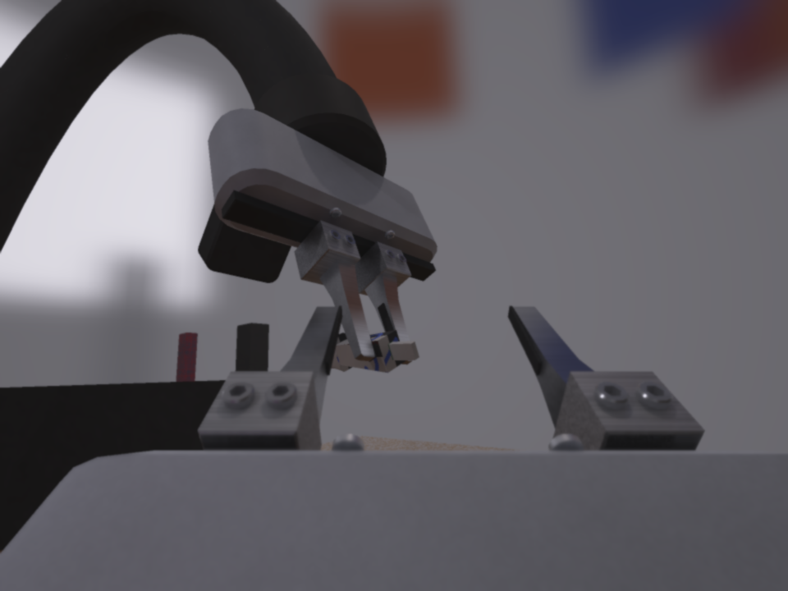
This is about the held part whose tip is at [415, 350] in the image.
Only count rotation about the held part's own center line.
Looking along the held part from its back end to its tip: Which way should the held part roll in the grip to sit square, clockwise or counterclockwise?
Counterclockwise

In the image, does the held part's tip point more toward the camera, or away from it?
Toward

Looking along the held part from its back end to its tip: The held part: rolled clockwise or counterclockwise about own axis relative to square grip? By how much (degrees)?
28 degrees clockwise
